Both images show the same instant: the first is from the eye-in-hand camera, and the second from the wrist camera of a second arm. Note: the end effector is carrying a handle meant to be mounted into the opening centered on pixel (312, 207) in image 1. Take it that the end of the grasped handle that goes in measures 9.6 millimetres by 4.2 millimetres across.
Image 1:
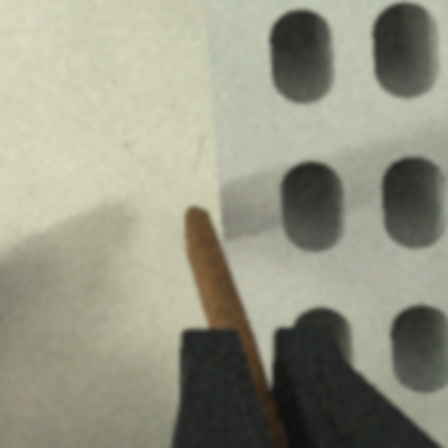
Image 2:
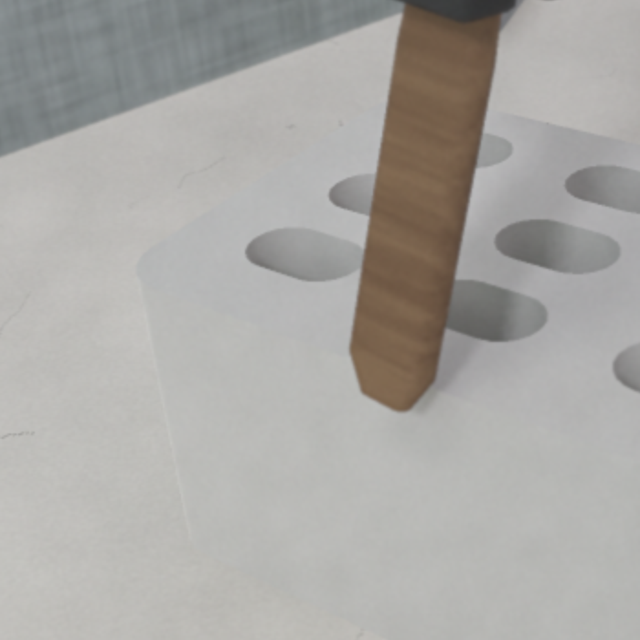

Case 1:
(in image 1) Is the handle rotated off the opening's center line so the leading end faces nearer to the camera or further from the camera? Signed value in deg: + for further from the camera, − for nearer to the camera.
-8.0
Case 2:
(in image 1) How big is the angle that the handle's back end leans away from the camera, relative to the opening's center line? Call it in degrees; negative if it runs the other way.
8.0
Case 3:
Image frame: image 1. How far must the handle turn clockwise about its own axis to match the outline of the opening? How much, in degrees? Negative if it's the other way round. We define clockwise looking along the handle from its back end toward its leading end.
-1.1
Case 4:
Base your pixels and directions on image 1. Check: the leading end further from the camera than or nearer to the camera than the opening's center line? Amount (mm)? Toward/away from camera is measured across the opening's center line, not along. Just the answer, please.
Further, 2 mm
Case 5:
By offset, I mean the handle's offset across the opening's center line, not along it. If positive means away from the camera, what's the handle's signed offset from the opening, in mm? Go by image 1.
+2 mm
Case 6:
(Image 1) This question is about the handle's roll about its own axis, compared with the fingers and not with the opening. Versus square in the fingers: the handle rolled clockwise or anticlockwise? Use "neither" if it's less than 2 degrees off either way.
Anticlockwise
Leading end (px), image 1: (193, 222)
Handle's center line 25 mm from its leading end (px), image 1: (224, 314)
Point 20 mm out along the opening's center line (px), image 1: (324, 261)
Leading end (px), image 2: (386, 398)
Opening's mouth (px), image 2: (480, 309)
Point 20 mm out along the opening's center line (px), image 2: (471, 139)
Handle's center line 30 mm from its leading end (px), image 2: (435, 111)
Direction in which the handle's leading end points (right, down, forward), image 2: [-0.16, 0.85, 0.50]
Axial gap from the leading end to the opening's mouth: 1 mm
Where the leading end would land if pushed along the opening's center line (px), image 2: (386, 403)
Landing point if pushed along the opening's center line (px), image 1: (194, 220)
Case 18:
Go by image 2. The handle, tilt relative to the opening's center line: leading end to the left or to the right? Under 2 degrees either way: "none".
Left
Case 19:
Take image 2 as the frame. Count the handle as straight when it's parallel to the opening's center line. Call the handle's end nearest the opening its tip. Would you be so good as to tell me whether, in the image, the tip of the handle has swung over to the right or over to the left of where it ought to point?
It has swung 13.1° over to the left.
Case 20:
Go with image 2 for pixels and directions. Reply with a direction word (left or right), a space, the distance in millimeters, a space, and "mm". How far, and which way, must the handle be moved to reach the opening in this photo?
right 10 mm
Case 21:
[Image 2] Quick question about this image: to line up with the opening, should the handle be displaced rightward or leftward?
It should be displaced rightward.
